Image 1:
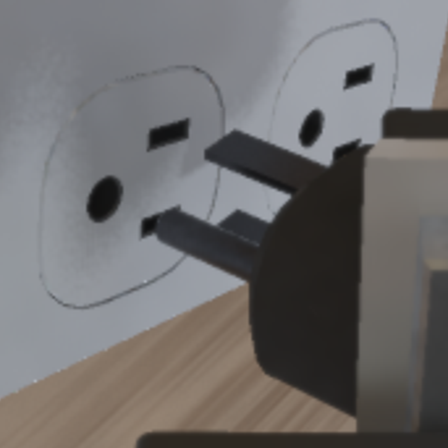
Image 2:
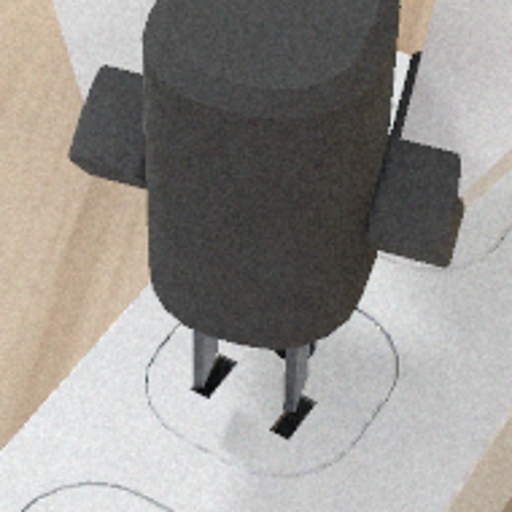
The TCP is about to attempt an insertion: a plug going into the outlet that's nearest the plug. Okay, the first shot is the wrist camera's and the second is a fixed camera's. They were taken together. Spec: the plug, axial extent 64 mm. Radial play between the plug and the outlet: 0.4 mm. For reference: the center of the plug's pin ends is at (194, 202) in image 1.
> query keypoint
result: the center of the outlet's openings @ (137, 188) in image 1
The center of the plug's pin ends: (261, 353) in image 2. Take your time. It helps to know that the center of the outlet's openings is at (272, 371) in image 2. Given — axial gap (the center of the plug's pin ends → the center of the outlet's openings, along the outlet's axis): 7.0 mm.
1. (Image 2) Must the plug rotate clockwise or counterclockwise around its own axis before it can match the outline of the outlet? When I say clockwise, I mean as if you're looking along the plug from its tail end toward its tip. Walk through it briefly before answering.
Across its tip, its midline runs from (212, 339) to (312, 367)
Matched to the outlet, that would run from (217, 331) to (307, 375)
So it's rolled about 13° counterclockwise
Final answer: Clockwise

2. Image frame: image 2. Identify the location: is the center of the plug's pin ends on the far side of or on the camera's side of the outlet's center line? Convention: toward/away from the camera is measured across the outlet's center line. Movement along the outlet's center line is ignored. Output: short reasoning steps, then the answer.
Image 2: tip at (261, 353), outlet at (272, 371)
Image 1: tip at (194, 202), outlet at (137, 188)
Let g be the gap along the axis, d the offset away from image 2's camera, and s the offset to the right in image 2
s ≈ -1.6 mm
In image 2 it looks 2.3 mm out along the axis: 0.64 g + 0.77 d = 2.3
In image 1 it looks 7.3 mm out along the axis: 0.8 g - 0.31 d - 0.52 s = 7.3
Solving: g = 7.0 mm, d = -2.8 mm
Final answer: Camera's side

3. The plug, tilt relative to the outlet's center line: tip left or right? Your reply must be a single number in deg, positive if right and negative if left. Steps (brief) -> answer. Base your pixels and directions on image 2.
Tip at (261, 353)
50 mm back along its center line: (270, 91)
If it were straight, that would be at (279, 80)
The difference has a component of 8.8 px left
At about 8.43 px/mm, that's 8.8 / 8.43 = 1.0 mm
Its tail end leans asin(1.0 / 50) = 1° that way, so its tip points right
Final answer: 1

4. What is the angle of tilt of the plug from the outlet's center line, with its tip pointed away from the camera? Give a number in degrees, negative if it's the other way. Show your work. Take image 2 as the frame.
If it were straight, the plug would be seen about 40° from end-on
It's seen about 38° from end-on
Its tail end leans 40 - 38 = 2° towards the camera, so its tip points away from the camera
Final answer: 2
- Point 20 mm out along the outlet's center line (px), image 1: (257, 245)
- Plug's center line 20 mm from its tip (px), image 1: (322, 257)
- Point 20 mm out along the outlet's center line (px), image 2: (279, 274)
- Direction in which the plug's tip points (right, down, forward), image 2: [0.01, 0.71, 0.70]
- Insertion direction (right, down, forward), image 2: [-0.02, 0.74, 0.67]
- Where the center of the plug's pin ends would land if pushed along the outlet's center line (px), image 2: (259, 386)
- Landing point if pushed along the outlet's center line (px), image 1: (154, 183)
